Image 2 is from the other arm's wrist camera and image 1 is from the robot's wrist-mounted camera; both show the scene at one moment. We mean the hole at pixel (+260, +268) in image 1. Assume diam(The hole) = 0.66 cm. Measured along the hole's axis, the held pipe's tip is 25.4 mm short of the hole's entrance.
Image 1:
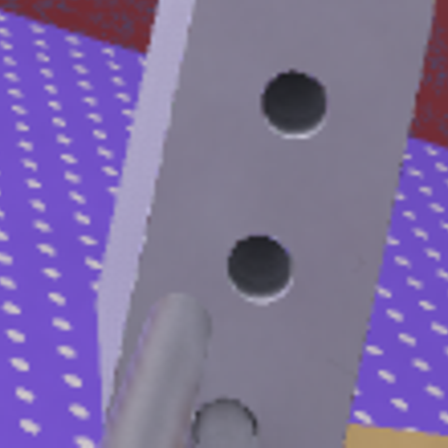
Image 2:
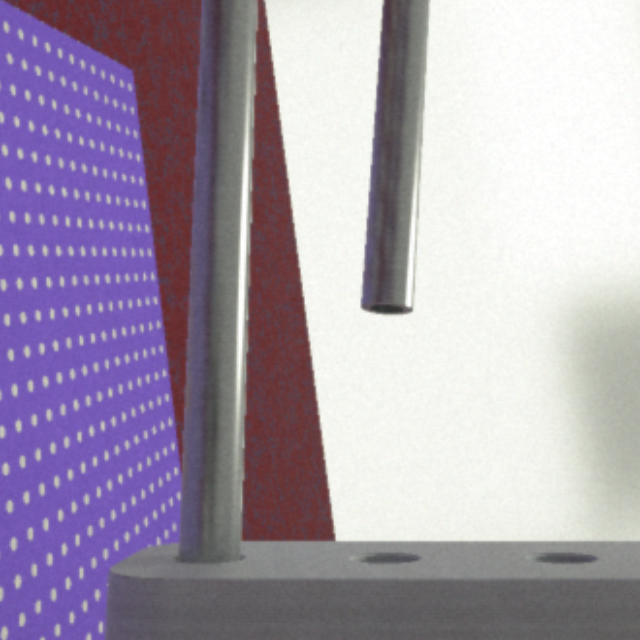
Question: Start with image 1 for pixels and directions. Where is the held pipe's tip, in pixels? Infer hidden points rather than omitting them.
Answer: (180, 327)

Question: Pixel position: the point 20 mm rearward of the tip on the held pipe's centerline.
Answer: (161, 384)

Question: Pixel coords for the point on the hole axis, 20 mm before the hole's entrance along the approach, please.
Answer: (280, 334)

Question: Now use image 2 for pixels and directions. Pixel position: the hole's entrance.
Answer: (385, 557)

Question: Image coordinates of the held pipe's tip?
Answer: (386, 308)

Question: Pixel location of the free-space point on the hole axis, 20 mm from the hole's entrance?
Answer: (386, 352)

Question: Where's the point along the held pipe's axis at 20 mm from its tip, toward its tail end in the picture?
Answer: (397, 147)

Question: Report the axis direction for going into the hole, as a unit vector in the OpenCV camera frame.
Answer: [0.00, 0.98, -0.20]

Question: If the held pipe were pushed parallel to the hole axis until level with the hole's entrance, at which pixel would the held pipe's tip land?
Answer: (386, 543)

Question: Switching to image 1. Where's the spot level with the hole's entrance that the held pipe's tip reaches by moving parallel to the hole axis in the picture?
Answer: (165, 243)

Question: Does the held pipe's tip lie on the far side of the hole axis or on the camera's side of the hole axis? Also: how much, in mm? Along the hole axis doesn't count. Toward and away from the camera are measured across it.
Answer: 4.3 mm to the camera's side

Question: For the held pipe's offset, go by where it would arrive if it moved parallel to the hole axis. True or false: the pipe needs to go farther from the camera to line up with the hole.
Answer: True

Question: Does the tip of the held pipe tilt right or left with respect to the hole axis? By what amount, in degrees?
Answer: 6 degrees right

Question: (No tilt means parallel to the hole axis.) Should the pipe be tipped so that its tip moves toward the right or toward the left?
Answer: Its tip should move toward the left.

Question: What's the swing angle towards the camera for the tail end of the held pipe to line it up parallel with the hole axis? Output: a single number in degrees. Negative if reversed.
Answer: -7

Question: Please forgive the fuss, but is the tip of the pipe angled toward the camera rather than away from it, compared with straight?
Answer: No

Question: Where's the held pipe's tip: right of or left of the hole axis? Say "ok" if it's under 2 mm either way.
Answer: Left
